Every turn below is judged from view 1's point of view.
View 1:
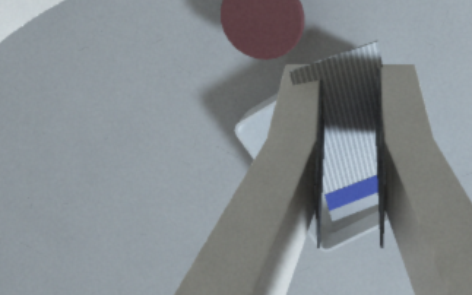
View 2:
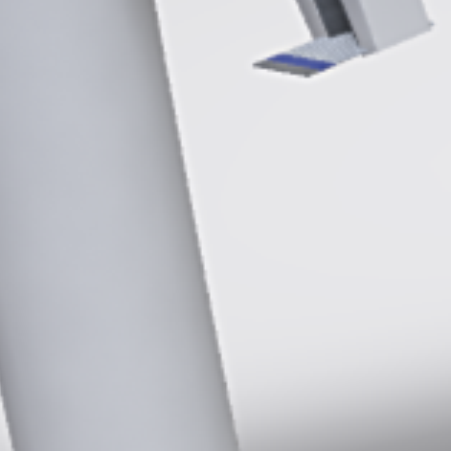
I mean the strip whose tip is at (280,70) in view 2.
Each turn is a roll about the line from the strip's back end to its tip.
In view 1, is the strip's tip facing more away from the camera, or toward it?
Away
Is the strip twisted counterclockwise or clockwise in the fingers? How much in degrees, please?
Counterclockwise, 19°
